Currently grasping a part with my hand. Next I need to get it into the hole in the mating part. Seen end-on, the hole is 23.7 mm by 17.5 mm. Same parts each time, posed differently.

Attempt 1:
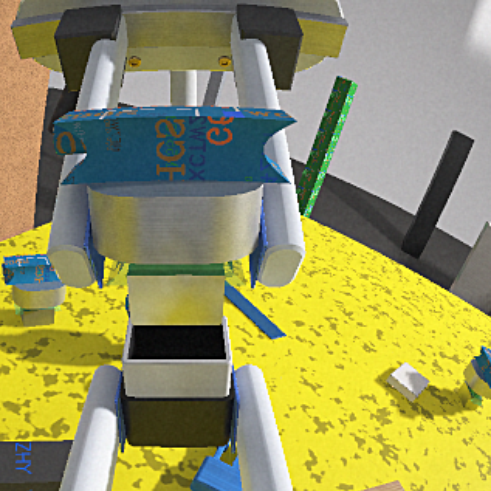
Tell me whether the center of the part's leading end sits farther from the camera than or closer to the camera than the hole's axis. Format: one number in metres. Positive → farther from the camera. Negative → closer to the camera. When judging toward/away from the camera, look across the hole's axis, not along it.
0.0000
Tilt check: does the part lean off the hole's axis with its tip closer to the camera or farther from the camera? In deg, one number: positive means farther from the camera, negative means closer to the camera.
0
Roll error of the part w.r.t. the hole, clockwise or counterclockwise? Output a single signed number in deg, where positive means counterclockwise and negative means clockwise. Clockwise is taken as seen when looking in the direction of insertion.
0
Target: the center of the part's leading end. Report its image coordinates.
(176, 308)
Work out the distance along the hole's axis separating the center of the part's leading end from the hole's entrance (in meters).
0.0087 m

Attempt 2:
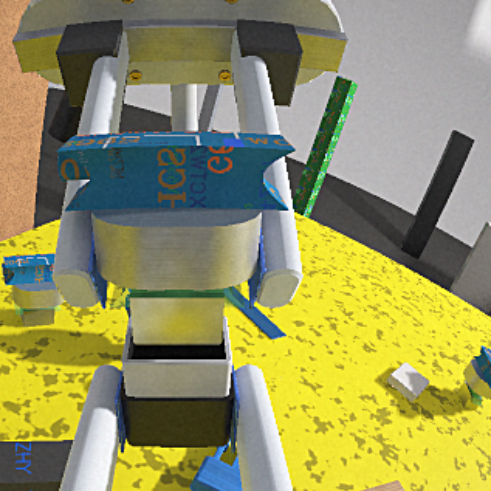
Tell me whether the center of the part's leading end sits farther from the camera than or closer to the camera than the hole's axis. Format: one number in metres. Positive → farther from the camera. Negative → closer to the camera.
0.0000
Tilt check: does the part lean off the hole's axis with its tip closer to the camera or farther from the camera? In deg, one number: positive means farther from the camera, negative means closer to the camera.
0
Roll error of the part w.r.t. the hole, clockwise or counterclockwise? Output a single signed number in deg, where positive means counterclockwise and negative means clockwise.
0
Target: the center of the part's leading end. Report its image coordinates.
(177, 327)
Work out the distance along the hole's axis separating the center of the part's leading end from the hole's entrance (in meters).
0.0031 m

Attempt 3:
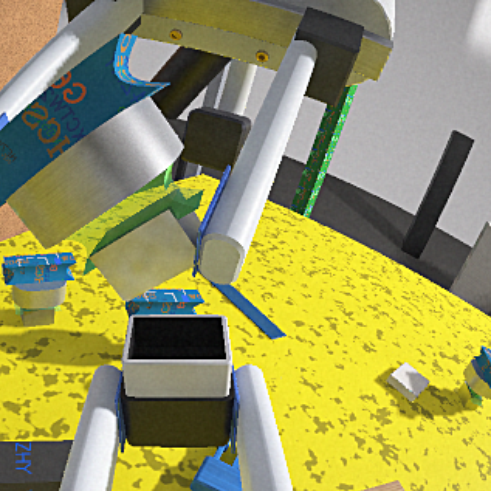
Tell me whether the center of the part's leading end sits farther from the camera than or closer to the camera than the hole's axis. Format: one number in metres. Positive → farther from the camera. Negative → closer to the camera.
0.0001
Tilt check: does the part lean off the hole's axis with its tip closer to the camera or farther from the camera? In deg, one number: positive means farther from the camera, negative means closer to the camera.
-7
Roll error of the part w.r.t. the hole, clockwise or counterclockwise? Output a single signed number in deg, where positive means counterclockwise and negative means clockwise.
-6
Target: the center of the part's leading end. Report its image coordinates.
(168, 267)
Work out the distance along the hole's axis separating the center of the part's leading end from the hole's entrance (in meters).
0.0198 m

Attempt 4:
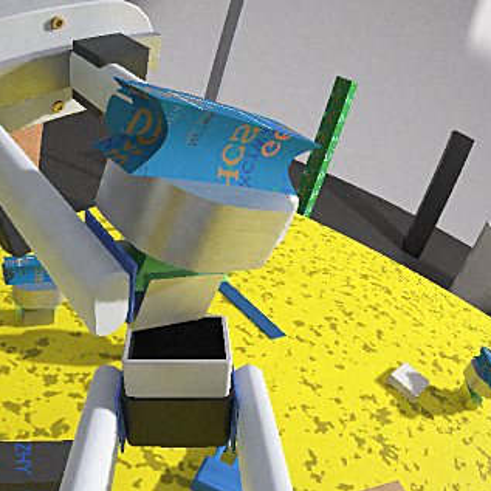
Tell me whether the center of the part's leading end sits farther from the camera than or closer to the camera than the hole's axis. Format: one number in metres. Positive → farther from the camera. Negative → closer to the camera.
-0.0039
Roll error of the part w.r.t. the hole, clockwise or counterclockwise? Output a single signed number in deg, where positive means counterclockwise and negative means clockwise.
38
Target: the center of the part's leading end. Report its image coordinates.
(151, 305)
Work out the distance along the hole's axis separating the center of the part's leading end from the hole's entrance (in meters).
0.0123 m

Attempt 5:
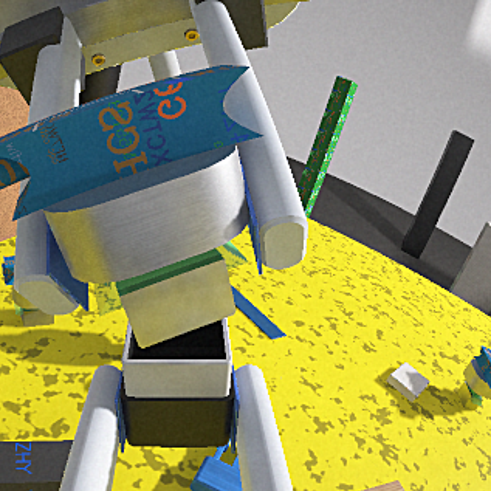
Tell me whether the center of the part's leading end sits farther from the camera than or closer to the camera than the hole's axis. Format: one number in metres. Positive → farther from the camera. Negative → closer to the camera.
-0.0105
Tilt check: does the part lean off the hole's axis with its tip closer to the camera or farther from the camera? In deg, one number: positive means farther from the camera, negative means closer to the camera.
1
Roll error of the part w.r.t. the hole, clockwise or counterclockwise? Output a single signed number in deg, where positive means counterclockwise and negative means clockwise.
15
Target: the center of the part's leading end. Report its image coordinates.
(180, 313)
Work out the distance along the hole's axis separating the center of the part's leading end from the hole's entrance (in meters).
0.0145 m

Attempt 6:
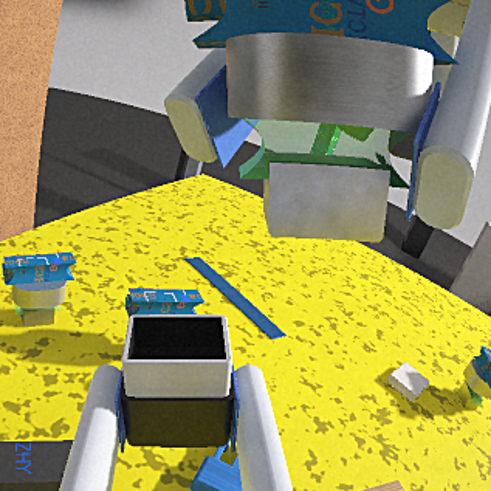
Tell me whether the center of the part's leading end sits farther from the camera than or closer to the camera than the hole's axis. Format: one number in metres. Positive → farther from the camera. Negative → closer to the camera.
-0.0082
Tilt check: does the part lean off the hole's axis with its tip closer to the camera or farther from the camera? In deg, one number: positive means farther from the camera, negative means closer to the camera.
-6
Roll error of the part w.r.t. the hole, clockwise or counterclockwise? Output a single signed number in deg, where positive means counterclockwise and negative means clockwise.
-6
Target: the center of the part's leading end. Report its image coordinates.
(319, 227)
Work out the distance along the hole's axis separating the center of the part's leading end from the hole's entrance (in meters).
0.0362 m

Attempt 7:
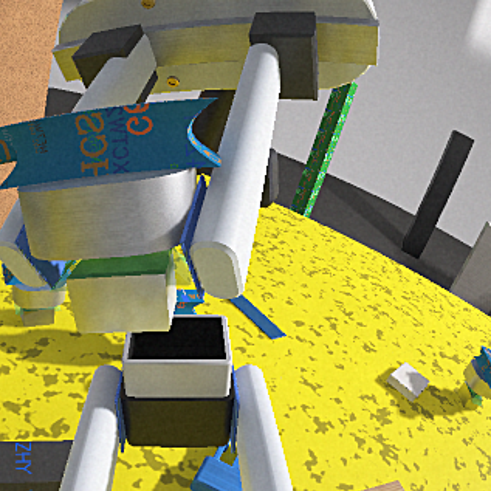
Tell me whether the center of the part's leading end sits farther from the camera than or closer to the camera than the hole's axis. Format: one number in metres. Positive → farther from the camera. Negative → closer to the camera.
-0.0047
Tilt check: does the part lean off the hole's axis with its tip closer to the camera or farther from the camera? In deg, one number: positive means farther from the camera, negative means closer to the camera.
-7
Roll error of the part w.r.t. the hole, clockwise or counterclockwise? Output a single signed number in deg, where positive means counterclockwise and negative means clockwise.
-5
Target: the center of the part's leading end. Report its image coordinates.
(129, 316)
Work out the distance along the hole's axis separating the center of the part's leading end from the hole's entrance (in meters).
0.0102 m

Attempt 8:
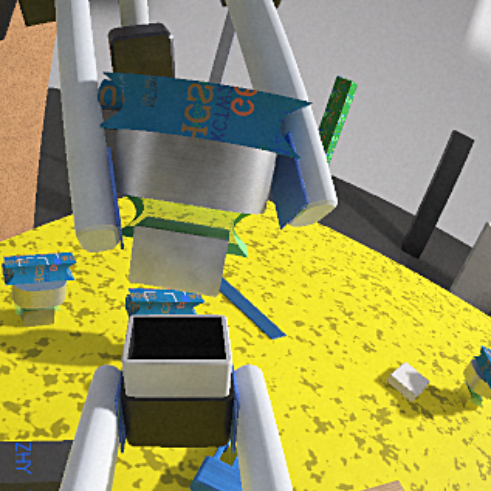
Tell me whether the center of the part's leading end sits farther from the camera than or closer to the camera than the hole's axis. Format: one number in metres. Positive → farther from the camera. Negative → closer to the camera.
0.0040
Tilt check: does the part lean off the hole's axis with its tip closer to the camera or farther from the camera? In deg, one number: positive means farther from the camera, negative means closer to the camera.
-13
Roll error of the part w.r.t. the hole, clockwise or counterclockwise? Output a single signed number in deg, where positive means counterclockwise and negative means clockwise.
-8
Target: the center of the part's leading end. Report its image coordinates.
(176, 280)
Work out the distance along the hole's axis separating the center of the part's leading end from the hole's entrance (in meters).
0.0140 m
